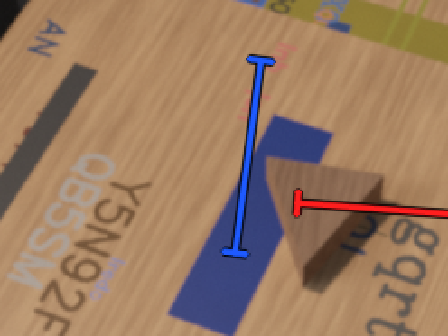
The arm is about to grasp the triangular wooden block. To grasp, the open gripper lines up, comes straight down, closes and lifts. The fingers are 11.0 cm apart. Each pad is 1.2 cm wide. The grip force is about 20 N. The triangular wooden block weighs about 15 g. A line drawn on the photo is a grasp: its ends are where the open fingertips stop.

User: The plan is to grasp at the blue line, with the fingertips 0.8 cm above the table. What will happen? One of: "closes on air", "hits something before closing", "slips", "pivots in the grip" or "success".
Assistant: closes on air
